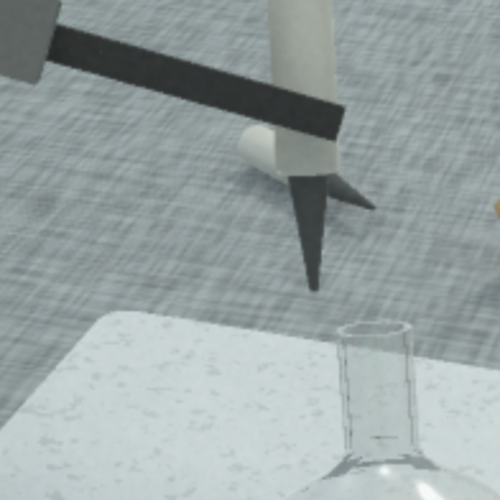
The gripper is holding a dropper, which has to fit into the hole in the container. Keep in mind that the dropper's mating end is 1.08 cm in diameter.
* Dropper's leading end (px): (313, 291)
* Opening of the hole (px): (373, 328)
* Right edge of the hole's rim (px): (404, 326)
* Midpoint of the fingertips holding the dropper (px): (326, 119)
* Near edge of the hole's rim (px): (374, 335)
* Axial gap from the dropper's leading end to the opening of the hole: 13 mm
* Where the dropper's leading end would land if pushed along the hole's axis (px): (317, 340)
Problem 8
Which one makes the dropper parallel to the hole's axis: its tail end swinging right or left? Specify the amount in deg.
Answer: 1° left
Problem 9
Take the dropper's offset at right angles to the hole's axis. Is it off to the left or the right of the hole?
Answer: left
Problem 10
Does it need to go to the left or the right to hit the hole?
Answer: right
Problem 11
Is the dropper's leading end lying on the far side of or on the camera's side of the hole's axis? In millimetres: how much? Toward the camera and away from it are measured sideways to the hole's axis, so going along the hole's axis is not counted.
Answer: Unclear from this view: somewhere between 15 mm to the camera's side and 1 mm to the camera's side. A closer look or another angle would help.
